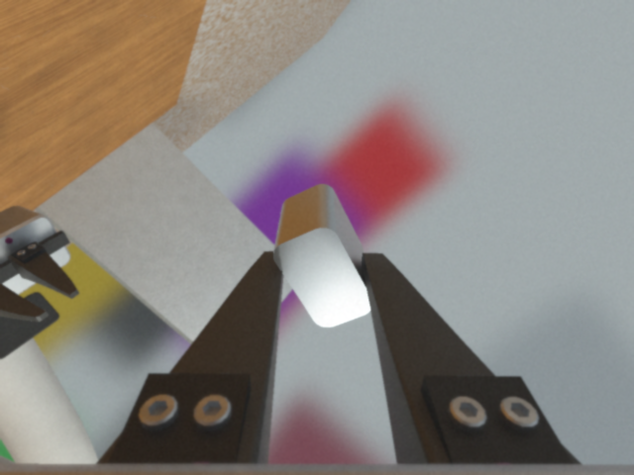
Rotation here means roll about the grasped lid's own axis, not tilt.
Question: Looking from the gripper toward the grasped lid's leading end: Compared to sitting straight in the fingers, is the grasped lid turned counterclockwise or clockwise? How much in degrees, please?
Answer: counterclockwise, 28°
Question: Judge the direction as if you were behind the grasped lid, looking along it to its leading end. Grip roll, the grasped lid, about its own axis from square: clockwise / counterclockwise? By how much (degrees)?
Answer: counterclockwise, 28°
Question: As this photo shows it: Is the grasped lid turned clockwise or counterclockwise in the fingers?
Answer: counterclockwise
